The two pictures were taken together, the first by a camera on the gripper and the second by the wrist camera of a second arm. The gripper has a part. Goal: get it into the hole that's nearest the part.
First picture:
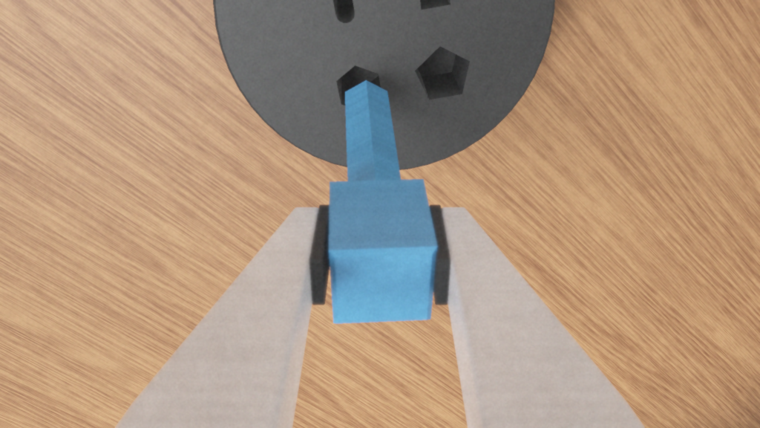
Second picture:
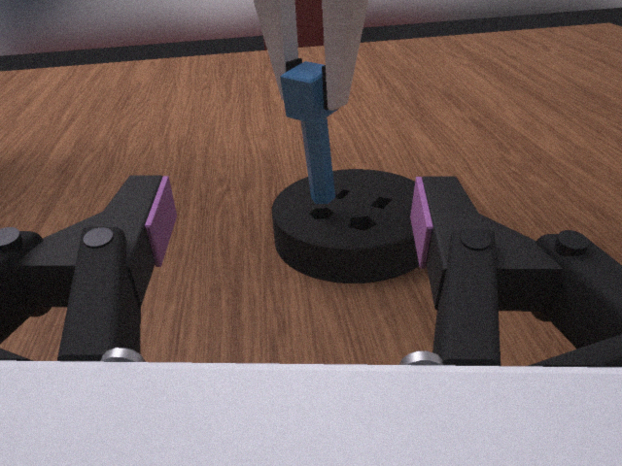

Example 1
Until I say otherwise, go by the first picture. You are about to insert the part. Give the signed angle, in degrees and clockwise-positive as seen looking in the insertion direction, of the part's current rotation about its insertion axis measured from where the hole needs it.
+9°

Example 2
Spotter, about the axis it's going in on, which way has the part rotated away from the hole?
Clockwise

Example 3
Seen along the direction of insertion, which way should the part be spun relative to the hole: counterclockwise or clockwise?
It should be spun counterclockwise.

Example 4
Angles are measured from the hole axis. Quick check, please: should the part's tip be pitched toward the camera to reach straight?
No

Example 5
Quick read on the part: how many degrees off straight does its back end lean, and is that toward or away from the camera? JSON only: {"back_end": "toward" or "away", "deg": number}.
{"back_end": "away", "deg": 7}

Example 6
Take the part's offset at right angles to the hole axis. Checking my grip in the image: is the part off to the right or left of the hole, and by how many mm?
Right, 1.8 mm

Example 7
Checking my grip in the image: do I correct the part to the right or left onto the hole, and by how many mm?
Left, 1.8 mm

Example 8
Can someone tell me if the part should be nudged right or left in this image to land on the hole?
It should be nudged left.
